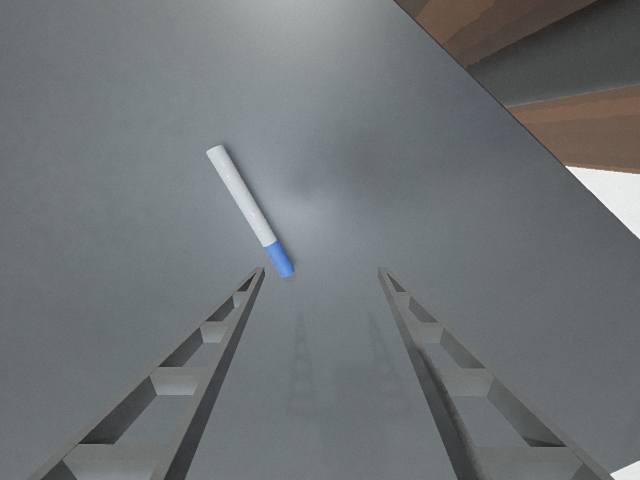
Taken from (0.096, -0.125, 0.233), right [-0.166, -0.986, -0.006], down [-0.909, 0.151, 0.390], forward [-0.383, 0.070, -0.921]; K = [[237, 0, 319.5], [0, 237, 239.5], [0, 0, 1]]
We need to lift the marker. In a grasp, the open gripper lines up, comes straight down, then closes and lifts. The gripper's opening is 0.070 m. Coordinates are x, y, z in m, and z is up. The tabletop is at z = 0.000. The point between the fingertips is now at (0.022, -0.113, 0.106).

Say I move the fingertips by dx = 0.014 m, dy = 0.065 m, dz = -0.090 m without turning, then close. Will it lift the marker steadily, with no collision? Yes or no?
No
